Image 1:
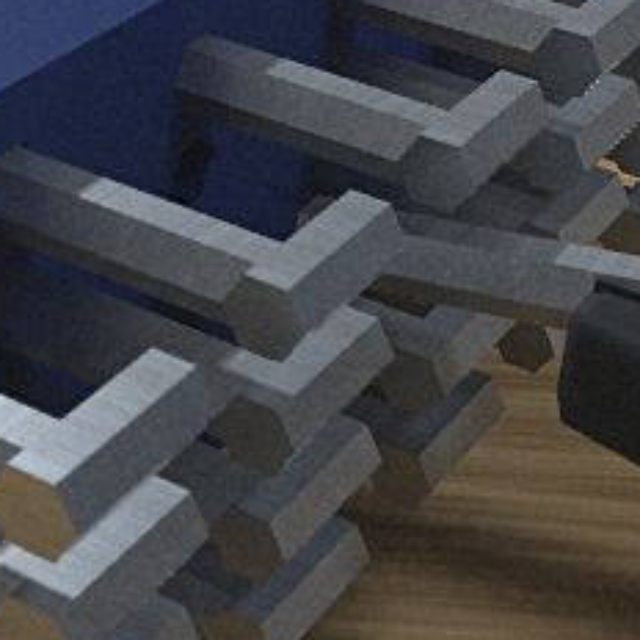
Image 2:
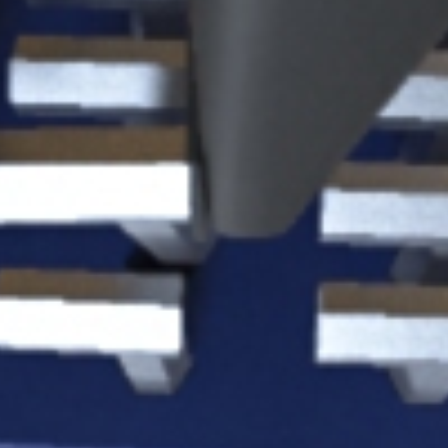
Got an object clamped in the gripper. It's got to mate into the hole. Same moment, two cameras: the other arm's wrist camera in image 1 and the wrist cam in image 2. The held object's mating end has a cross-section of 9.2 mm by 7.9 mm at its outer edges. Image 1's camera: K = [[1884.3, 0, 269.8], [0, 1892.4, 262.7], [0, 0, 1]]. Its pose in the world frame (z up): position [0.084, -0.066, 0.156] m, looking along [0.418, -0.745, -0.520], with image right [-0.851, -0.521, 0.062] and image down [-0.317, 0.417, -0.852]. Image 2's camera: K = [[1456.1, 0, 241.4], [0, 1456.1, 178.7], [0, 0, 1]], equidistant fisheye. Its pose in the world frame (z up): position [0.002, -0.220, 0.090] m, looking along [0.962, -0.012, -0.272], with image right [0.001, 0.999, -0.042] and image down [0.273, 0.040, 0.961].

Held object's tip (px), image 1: (305,234)
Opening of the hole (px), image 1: (194,176)
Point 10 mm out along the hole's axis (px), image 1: (266,201)
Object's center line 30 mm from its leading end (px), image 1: (555,284)
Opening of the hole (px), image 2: (161,260)
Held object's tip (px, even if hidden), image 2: (184,230)
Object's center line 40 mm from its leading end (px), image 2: (144,181)
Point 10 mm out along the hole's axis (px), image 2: (157,242)
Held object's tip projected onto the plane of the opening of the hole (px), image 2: (189,262)
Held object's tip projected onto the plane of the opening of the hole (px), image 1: (177,187)
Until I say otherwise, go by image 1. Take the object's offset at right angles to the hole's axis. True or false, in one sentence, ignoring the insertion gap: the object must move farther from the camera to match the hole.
True, it must move farther from the camera.
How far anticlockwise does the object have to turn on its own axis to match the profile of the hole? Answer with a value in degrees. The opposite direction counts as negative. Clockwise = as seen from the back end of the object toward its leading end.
-2
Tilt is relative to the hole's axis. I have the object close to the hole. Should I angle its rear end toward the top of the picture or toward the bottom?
Bottom
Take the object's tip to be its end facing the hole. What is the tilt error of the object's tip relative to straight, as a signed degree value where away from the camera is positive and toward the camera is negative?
+2°
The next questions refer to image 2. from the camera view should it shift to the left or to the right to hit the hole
to the left
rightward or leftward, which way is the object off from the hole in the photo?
rightward
